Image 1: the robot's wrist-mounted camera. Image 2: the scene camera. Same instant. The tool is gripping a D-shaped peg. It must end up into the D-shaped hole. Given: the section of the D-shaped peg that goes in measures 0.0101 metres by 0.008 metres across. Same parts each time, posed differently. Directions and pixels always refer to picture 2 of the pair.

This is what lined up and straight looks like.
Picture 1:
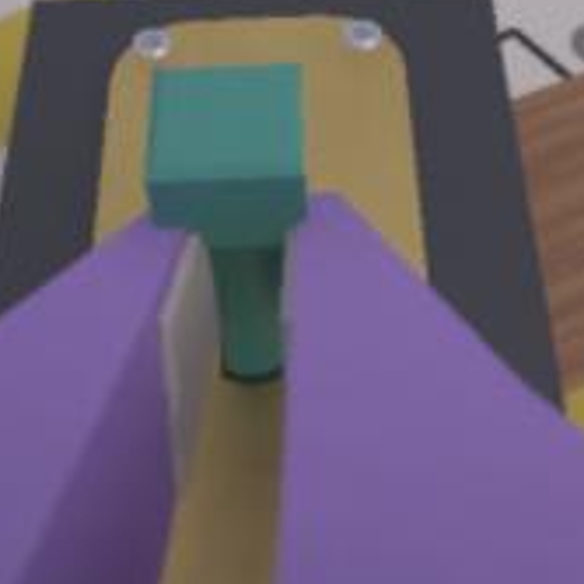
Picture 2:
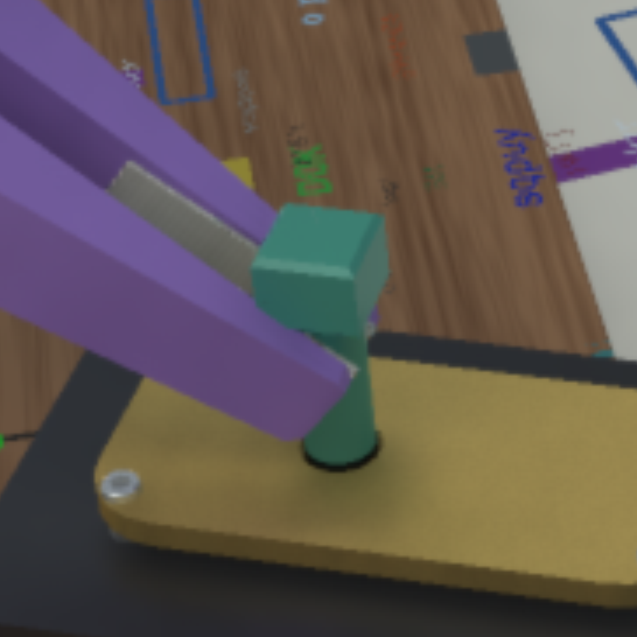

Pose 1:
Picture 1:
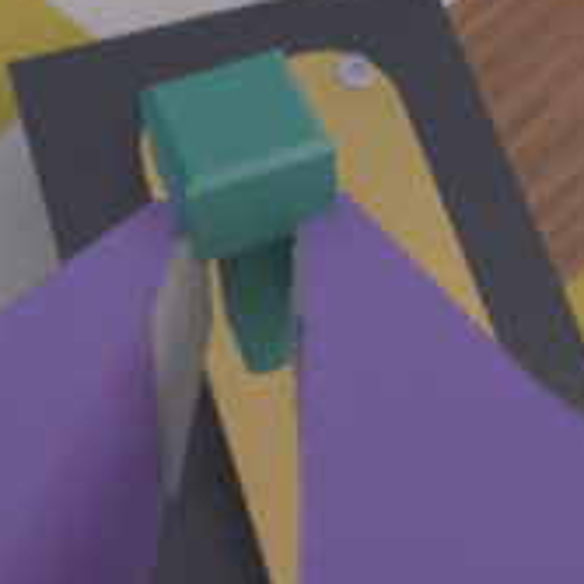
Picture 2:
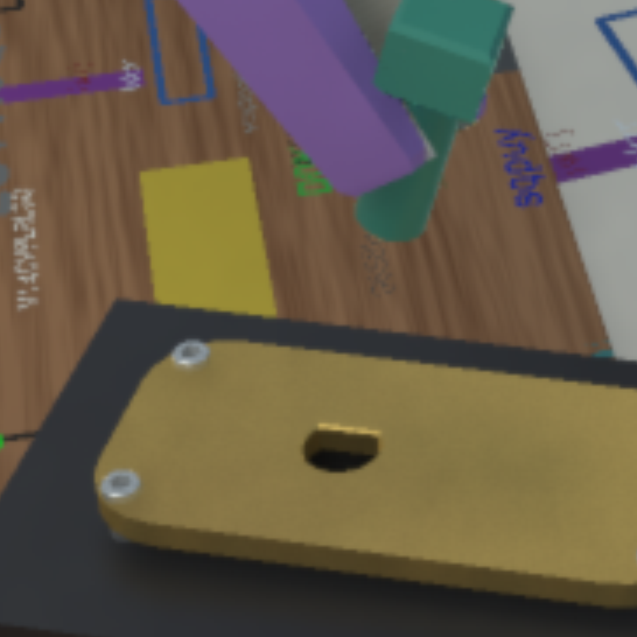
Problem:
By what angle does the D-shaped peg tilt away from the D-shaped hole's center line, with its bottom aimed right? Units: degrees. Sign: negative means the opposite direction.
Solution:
-17

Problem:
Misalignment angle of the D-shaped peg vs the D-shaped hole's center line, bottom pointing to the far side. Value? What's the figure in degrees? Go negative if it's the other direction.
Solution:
6
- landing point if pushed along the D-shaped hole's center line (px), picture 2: (404, 381)

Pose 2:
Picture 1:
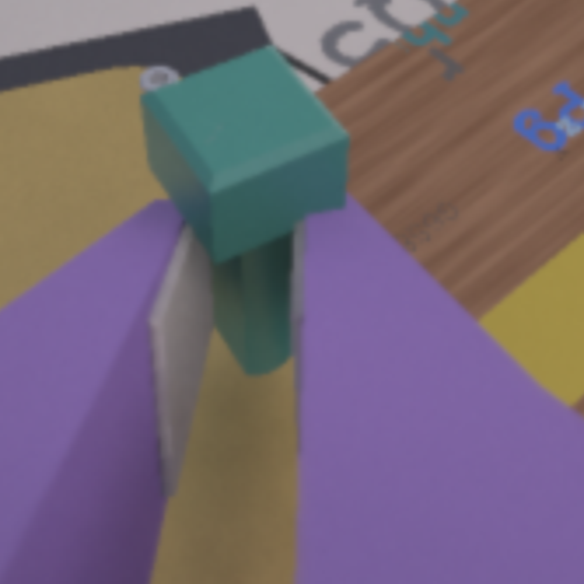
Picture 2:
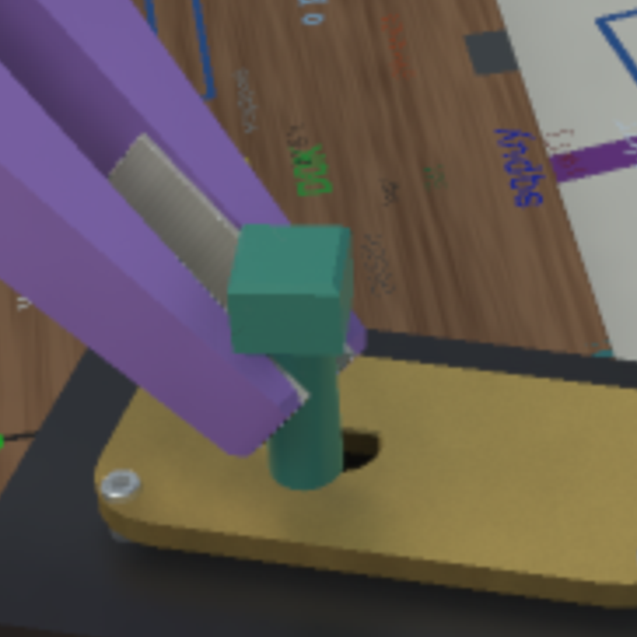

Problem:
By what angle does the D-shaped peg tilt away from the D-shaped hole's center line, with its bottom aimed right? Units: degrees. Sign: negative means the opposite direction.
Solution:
-2
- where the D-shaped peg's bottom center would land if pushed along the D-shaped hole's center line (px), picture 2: (311, 505)

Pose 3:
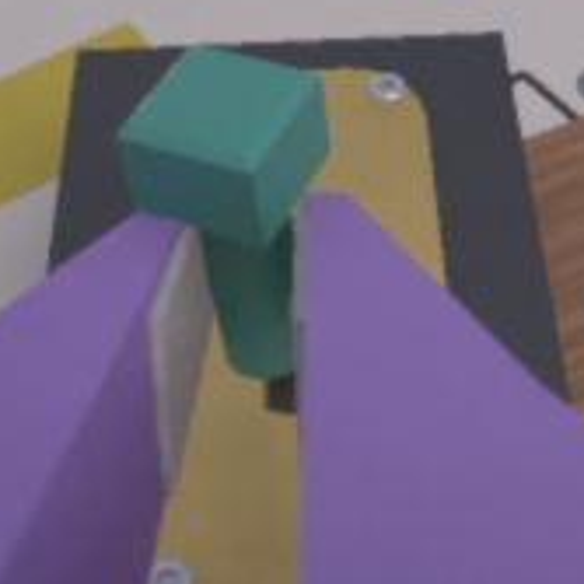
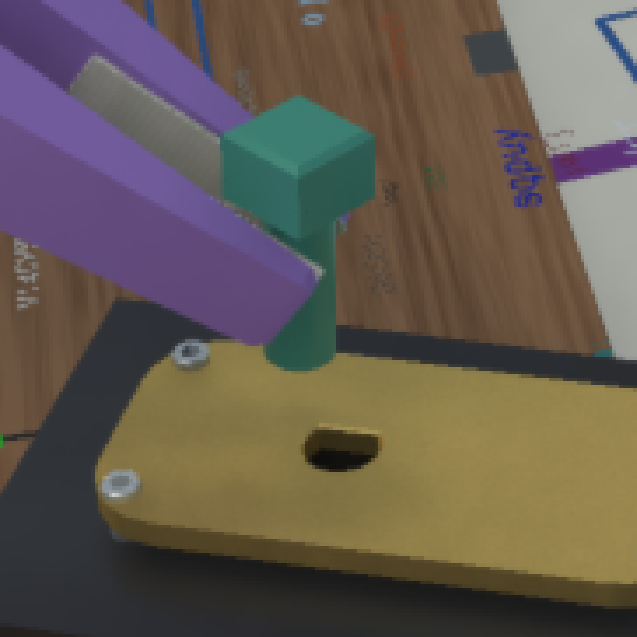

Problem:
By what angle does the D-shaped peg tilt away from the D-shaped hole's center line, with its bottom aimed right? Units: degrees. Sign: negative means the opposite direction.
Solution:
-5

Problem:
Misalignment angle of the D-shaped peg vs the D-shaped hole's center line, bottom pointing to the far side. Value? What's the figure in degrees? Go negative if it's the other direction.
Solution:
-2
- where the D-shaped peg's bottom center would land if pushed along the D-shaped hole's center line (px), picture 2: (309, 429)
